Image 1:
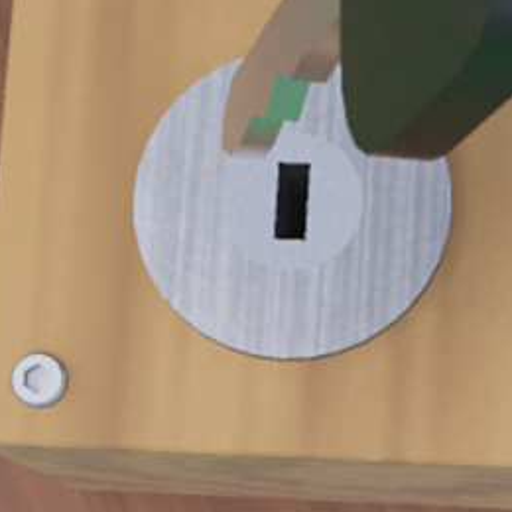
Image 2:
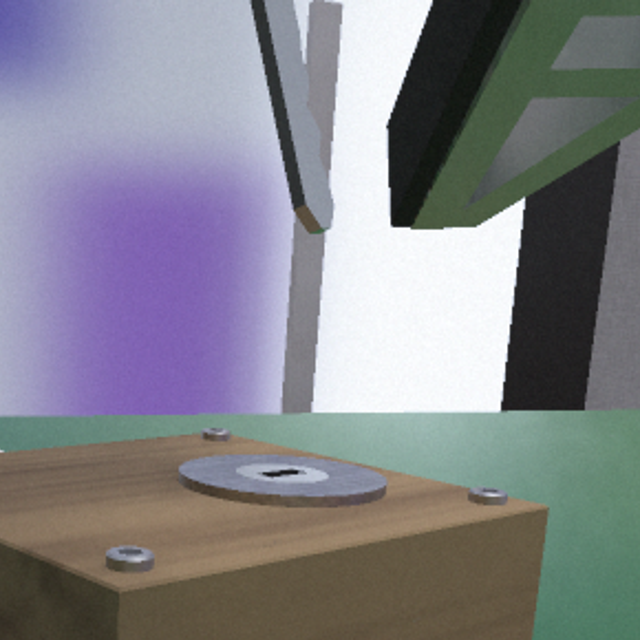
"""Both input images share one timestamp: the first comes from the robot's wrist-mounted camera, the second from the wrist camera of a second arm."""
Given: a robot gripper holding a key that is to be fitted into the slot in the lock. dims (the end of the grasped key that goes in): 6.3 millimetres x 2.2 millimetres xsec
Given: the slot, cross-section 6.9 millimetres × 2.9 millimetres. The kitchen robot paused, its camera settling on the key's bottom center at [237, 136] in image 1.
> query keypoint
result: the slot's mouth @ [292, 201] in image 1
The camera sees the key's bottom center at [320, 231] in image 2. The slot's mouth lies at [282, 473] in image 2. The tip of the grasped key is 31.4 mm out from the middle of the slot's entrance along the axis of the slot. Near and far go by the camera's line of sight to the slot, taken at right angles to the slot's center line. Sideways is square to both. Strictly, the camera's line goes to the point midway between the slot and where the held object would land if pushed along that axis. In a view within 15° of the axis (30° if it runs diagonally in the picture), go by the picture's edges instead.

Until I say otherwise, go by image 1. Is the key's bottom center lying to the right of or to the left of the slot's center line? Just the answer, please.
left

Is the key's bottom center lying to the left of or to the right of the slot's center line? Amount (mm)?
left, 2 mm

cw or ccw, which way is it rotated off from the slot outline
ccw

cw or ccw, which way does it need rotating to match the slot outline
cw

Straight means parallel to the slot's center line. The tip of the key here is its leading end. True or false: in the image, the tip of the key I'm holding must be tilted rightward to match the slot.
True

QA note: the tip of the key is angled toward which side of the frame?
Left

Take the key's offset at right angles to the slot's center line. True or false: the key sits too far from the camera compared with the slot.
False
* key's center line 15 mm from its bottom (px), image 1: [290, 64]
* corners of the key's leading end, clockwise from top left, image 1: [222, 121], [253, 124], [253, 151], [221, 148]
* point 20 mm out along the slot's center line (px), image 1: [262, 130]
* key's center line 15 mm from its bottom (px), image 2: [296, 117]
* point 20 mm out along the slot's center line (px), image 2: [292, 321]
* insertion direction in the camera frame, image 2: [-0.04, 0.97, 0.24]
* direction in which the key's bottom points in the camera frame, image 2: [0.20, 0.98, -0.02]
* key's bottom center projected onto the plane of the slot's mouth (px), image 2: [302, 470]
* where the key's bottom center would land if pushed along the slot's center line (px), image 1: [290, 246]
